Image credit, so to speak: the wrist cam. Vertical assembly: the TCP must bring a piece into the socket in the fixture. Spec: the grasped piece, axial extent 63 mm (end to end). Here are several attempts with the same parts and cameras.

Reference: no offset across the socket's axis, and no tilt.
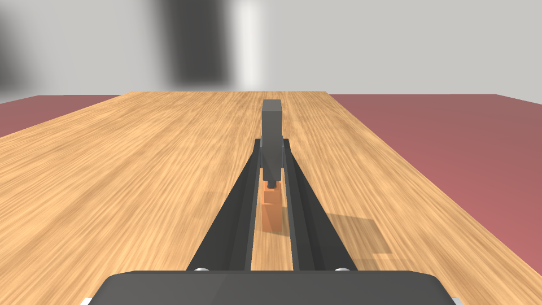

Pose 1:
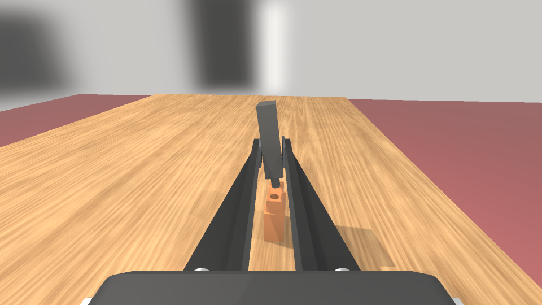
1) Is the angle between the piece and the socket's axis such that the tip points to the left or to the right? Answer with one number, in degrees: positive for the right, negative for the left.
+7
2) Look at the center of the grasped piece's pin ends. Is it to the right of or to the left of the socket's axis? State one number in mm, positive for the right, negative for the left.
+0.1

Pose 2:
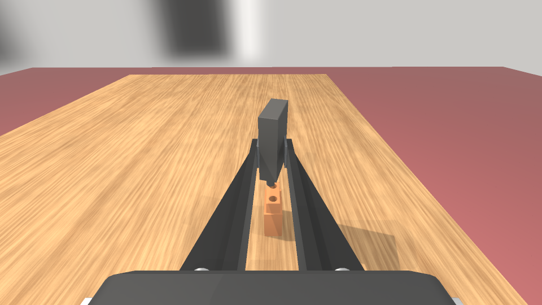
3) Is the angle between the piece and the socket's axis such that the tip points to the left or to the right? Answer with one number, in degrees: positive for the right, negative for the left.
-1
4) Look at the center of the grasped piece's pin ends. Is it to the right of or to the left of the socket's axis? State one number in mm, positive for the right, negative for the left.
0.0

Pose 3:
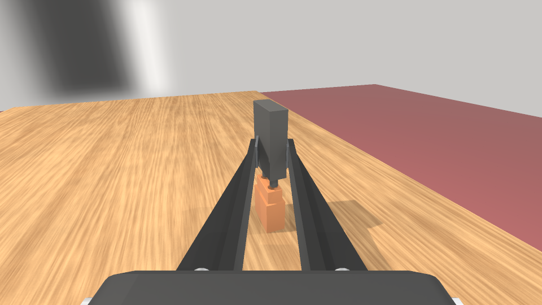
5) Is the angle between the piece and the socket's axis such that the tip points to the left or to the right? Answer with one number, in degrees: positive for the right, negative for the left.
0
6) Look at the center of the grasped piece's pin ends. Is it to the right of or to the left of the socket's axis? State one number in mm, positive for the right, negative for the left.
+0.8
